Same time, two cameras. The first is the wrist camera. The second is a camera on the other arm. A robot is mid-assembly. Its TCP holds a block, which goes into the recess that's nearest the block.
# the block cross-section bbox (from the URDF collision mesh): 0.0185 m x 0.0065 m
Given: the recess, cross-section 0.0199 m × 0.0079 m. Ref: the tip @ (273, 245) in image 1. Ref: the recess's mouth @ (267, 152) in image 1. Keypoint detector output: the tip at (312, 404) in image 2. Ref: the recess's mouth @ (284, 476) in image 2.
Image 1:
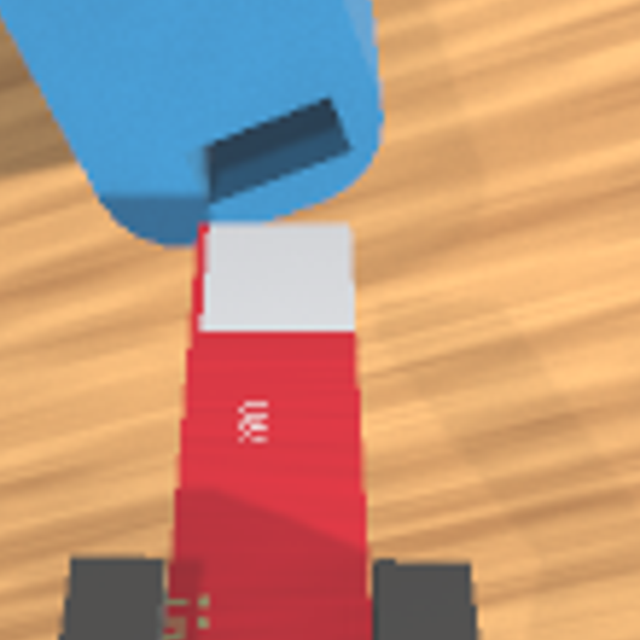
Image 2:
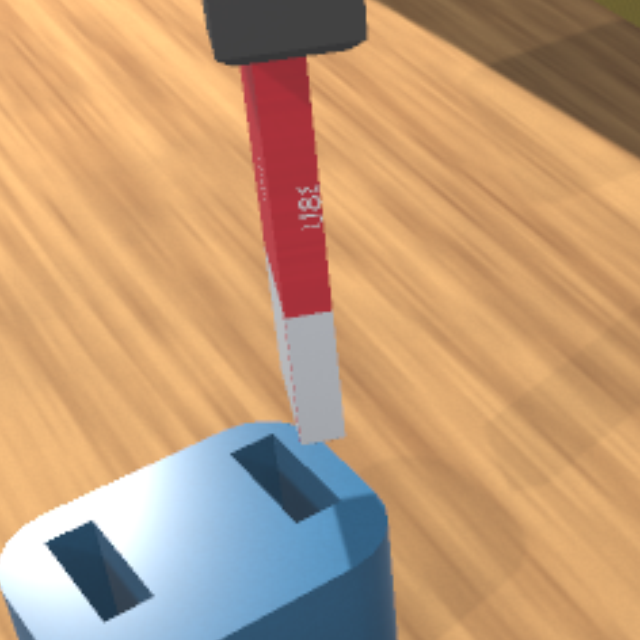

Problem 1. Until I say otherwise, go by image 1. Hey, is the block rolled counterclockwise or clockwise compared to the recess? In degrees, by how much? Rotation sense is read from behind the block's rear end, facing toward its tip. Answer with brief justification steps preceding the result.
Across its tip, its midline runs from (202, 245) to (344, 245)
Matched to the recess, that would run from (208, 268) to (340, 221)
So it's rolled about 22° clockwise
Answer: 22 deg clockwise
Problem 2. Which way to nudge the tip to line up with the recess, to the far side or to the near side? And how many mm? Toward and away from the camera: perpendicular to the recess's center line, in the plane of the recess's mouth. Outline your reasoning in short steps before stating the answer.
Image 1: tip at (273, 245), recess at (267, 152)
Image 2: tip at (312, 404), recess at (284, 476)
Let g be the gap along the axis, d the offset away from image 1's camera, and s the offset to the right in image 1
s ≈ 1.0 mm
In image 1 it looks 10.9 mm out along the axis: 0.47 g + 0.88 d = 10.9
In image 2 it looks 10.1 mm out along the axis: 0.74 g + 0.04 d + 0.67 s = 10.1
Solving: g = 12.4 mm, d = 5.7 mm
Answer: 5.7 mm to the near side
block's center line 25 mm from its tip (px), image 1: (271, 364)
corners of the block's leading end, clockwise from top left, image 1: (202, 225), (345, 225), (343, 264), (203, 264)
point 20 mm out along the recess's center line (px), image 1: (265, 236)
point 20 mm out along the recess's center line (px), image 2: (269, 375)
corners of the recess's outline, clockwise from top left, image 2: (229, 453), (272, 433), (341, 500), (296, 523)
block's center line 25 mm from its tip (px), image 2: (296, 265)
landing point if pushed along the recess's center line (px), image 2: (320, 466)
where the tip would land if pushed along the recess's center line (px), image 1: (274, 193)
